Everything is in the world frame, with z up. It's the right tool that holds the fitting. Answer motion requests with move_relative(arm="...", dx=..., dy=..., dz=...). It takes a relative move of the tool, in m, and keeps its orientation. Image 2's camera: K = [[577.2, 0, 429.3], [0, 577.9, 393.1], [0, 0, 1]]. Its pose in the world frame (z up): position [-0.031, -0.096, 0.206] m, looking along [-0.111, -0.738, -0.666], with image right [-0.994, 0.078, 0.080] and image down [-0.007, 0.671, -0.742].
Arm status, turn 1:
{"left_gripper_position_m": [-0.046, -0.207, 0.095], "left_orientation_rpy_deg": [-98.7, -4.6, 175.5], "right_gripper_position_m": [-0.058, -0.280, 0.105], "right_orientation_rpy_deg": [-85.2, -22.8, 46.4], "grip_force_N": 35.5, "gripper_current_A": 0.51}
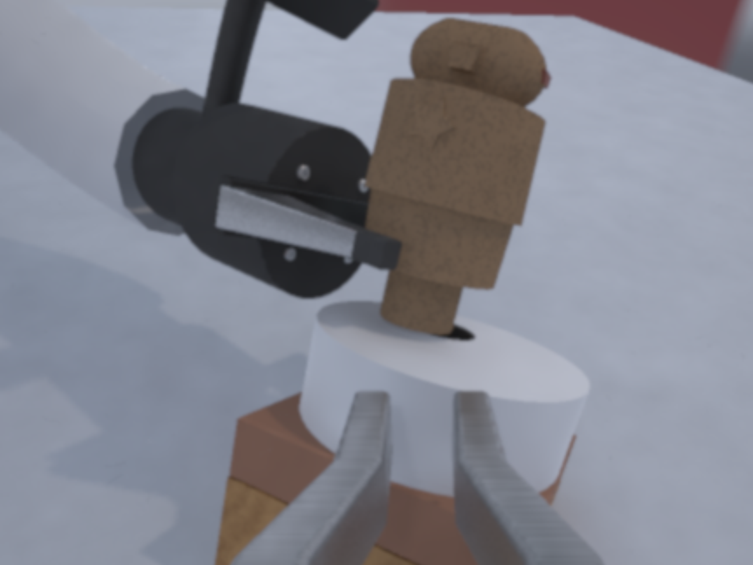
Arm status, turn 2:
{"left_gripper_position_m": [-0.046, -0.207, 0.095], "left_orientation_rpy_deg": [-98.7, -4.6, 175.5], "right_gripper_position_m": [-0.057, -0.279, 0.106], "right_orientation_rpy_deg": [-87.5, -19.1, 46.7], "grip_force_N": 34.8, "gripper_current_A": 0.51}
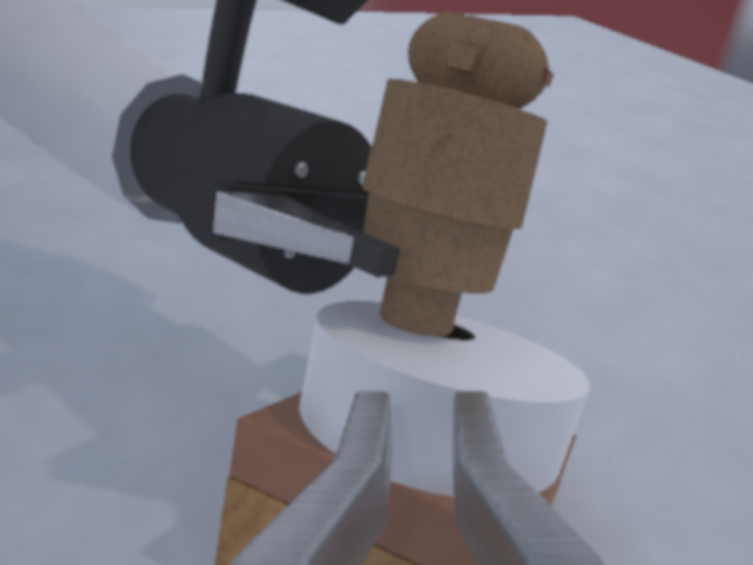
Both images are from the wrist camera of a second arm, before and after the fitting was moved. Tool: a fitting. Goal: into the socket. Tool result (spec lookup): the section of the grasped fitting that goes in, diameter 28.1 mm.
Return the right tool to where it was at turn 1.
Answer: move_relative(arm="right", dx=-0.001, dy=-0.001, dz=-0.001)
